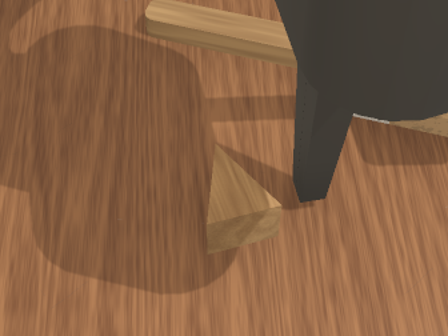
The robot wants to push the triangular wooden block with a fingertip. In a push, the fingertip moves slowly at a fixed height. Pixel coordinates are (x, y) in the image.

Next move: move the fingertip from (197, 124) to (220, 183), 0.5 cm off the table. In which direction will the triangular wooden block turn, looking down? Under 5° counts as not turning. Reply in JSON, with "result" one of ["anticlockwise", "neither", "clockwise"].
{"result": "neither"}
